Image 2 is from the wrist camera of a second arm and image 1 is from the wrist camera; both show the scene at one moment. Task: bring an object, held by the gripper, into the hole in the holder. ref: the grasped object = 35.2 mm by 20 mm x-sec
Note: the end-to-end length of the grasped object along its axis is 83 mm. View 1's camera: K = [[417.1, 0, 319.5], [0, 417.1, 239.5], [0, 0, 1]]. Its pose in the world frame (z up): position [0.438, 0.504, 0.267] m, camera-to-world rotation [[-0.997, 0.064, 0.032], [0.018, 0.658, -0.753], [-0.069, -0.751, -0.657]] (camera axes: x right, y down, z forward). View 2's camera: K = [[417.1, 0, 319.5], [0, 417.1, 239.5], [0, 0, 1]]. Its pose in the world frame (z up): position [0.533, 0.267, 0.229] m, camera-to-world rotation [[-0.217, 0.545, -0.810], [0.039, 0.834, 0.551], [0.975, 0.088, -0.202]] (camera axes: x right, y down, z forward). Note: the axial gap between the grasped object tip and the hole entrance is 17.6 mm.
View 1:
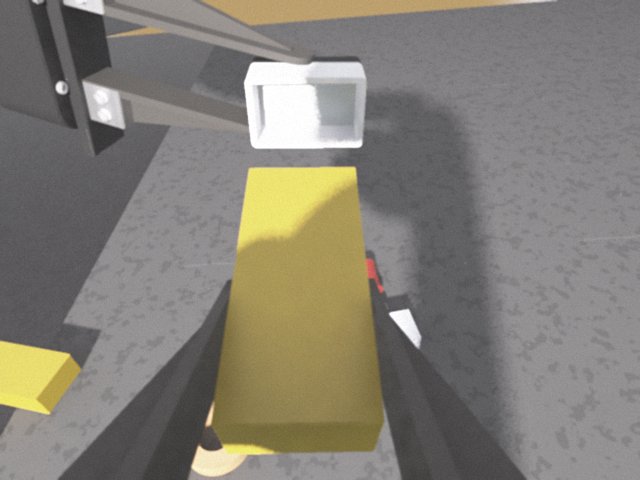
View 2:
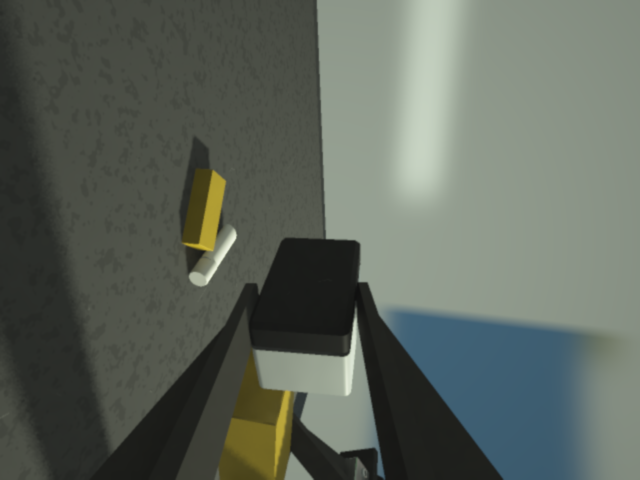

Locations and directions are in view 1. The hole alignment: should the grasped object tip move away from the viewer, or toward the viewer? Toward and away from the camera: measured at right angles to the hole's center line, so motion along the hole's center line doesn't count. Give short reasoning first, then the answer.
View 1: tip at [303, 189], hole at [306, 114]
View 2: tip at [259, 372], hole at [315, 336]
Let g be the gap along the axis, d the offset away from view 1's camera, and s the offset to the right in view 1
s ≈ -0.7 mm
In view 1 it looks 25.3 mm out along the axis: 0.4 g + 0.92 d + 0.01 s = 25.3
In view 2 it looks 10.2 mm out along the axis: 0.69 g - 0.13 d - 0.71 s = 10.2
Solving: g = 17.8 mm, d = 19.8 mm
Answer: Toward
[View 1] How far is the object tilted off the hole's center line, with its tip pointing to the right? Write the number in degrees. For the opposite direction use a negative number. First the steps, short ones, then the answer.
Tip at [303, 189]
50 mm back along its center line: [301, 312]
If it were straight, that would be at [300, 296]
The difference has a component of 1.1 px to the right
At about 3.77 px/mm, that's 1.1 / 3.77 = 0.3 mm
Its tail end leans asin(0.3 / 50) = 0° that way
Answer: 0
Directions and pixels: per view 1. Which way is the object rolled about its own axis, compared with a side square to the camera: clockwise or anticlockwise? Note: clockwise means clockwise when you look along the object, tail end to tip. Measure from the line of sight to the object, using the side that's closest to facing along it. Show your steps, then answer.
Across its tip, its midline runs from [254, 190] to [351, 189]
Square to the camera, that would run from [254, 188] to [351, 190]
So it's rolled about 2° anticlockwise
Answer: Anticlockwise
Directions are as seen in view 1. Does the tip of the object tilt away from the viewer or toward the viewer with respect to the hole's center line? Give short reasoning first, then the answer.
Tip at [303, 189]
50 mm back along its center line: [301, 312]
If it were straight, that would be at [300, 296]
The difference has a component of 16.7 px away from the viewer
At about 2.49 px/mm, that's 16.7 / 2.49 = 6.7 mm
Its tail end leans asin(6.7 / 50) = 8° that way, so its tip points toward the viewer
Answer: Toward
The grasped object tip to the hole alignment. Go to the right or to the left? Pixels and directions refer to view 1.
Right
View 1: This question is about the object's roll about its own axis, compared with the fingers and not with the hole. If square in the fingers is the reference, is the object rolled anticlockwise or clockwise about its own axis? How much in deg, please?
0°
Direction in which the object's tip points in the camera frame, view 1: [-0.02, -0.74, 0.67]
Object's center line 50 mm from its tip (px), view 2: [259, 451]
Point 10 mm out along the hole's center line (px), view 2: [316, 358]
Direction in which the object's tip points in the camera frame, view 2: [0.08, -0.82, -0.56]
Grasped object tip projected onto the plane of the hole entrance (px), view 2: [252, 335]
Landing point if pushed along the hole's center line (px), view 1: [303, 164]
